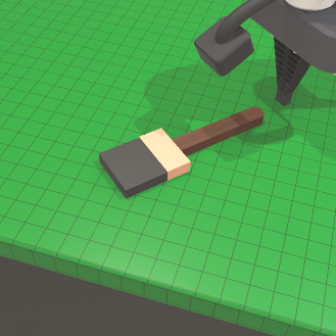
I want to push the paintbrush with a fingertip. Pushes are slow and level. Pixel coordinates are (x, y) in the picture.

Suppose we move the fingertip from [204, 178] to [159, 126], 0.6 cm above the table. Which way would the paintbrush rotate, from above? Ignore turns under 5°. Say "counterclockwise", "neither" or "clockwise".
counterclockwise
